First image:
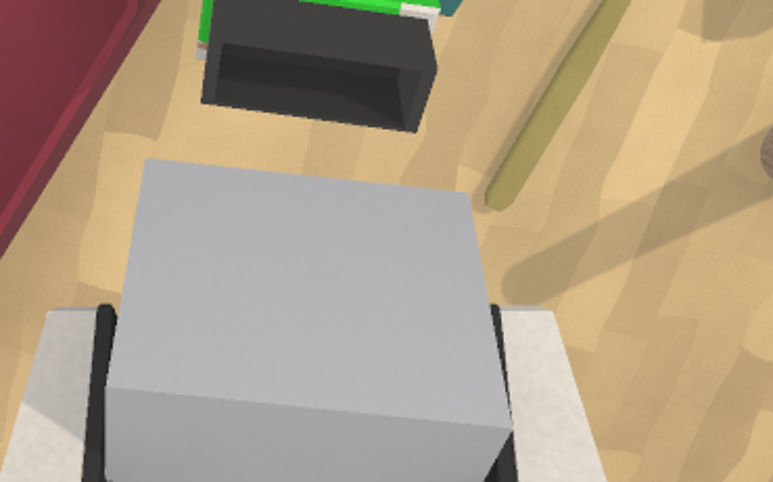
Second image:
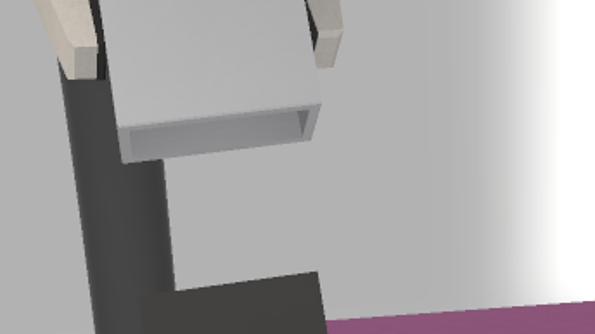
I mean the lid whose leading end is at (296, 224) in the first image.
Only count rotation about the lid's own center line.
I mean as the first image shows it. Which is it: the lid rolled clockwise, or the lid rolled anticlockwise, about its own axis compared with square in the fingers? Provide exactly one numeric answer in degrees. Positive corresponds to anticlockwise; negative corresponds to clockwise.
-9
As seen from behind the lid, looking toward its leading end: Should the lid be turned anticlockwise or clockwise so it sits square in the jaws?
Anticlockwise
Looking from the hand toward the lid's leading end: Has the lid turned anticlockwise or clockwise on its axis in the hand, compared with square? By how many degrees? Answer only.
9 deg clockwise
